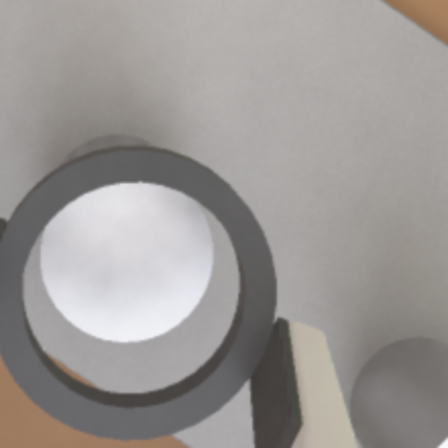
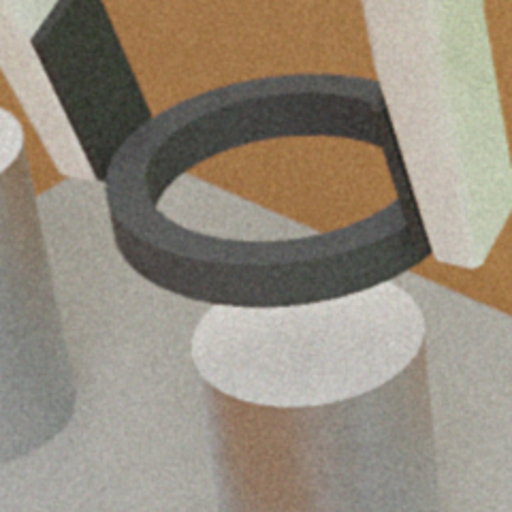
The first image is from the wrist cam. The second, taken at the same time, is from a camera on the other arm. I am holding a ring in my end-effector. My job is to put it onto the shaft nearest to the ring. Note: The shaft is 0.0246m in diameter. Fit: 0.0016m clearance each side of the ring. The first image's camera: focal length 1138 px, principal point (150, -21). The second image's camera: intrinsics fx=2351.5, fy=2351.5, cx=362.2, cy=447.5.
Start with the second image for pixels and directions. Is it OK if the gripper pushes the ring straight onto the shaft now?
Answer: Yes. It's lined up and straight, so push it straight on.
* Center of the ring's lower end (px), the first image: (131, 284)
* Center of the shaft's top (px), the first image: (127, 254)
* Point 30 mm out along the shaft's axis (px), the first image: (139, 313)
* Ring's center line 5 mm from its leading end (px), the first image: (133, 294)
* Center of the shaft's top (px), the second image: (307, 335)
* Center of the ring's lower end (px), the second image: (288, 207)
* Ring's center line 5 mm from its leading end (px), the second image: (283, 165)
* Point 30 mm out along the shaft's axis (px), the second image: (274, 84)
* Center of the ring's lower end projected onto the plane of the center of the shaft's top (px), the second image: (305, 336)
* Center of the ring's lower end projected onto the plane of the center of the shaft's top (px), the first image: (126, 256)
